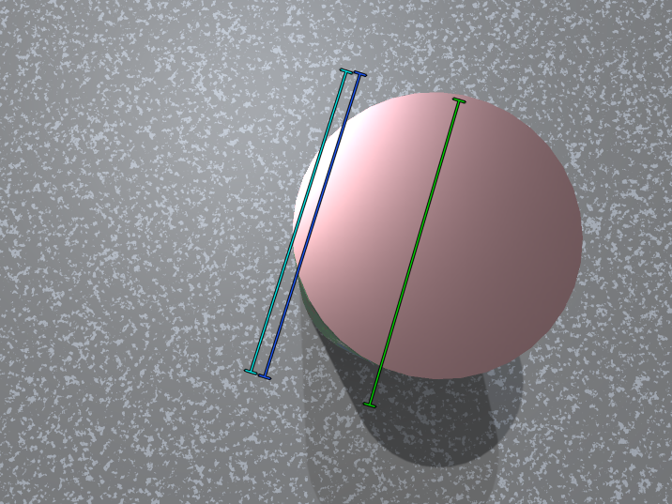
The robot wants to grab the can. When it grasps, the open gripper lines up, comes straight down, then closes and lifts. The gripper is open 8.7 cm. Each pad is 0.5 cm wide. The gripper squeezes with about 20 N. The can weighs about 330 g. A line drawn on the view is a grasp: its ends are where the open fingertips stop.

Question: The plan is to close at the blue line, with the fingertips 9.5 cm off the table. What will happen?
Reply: It slips out as the fingers close.
